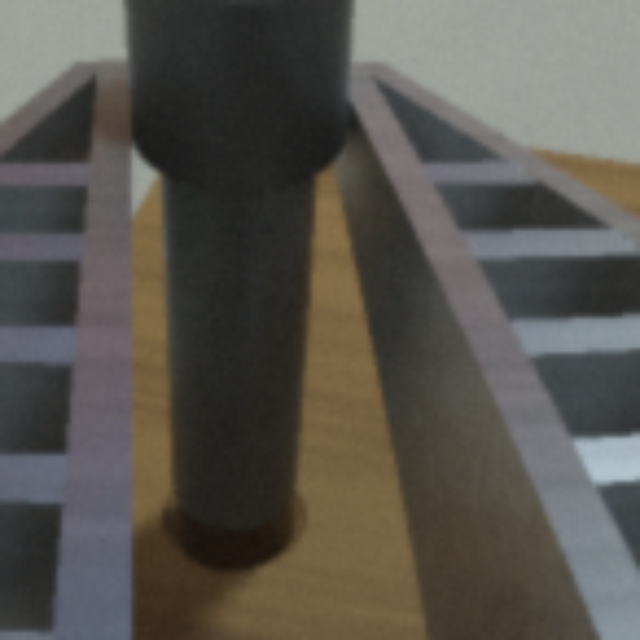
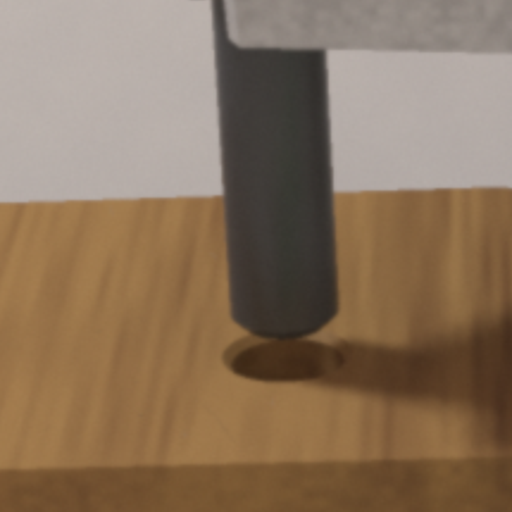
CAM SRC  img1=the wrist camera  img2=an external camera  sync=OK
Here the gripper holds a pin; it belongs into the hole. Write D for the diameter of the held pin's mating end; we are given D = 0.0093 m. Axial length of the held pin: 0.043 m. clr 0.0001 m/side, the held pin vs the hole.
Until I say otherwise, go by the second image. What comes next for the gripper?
It's lined up and straight, so push it straight in.
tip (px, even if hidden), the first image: (234, 490)
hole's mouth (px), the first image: (234, 515)
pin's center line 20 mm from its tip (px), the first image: (237, 282)
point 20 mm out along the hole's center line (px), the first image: (238, 317)
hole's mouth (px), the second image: (287, 354)
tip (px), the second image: (285, 322)
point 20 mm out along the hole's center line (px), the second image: (273, 135)
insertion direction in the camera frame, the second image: [0.06, 0.93, 0.36]
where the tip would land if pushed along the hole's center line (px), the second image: (287, 354)
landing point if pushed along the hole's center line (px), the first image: (233, 515)
